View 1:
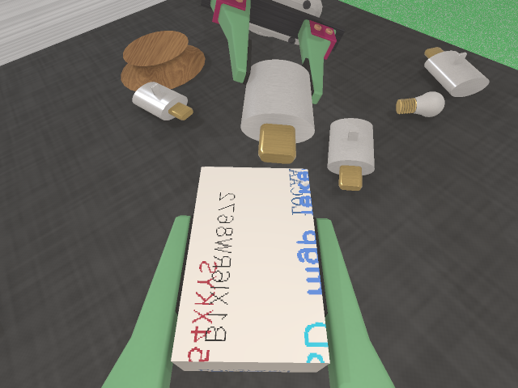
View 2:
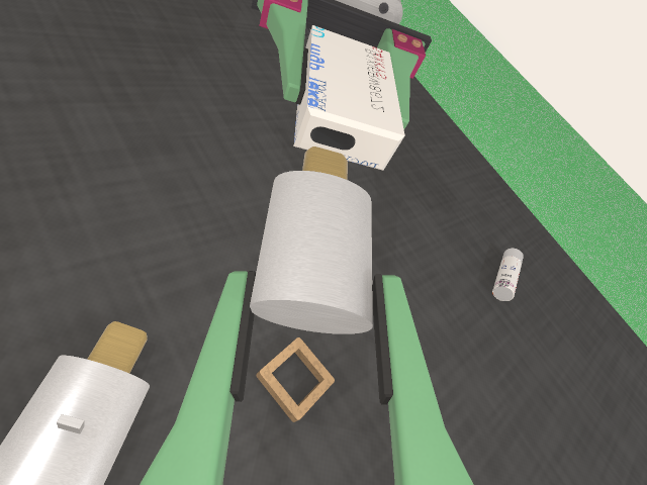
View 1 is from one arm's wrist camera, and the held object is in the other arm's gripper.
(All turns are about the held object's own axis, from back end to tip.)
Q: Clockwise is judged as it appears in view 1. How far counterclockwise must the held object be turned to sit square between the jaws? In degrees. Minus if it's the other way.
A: -14.7
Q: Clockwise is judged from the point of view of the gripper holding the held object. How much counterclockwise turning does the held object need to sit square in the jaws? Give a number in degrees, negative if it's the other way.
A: 14.7
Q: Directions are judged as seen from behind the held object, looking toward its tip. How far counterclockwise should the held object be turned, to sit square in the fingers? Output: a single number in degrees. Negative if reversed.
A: 14.7
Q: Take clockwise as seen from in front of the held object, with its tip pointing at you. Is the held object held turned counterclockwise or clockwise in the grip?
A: counterclockwise
